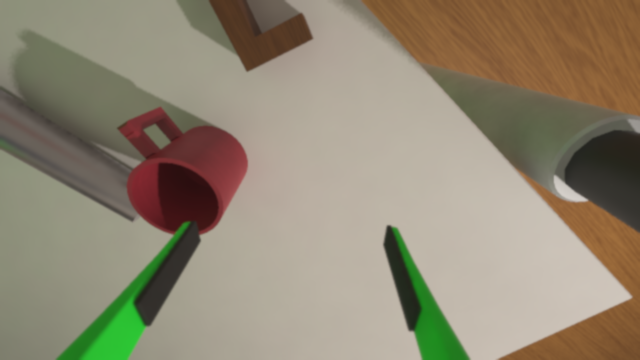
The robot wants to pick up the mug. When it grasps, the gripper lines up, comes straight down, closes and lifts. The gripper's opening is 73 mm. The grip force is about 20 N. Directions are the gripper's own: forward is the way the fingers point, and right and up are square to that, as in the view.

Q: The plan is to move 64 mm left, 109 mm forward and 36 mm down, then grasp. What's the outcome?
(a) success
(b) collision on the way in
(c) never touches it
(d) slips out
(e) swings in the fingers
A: a
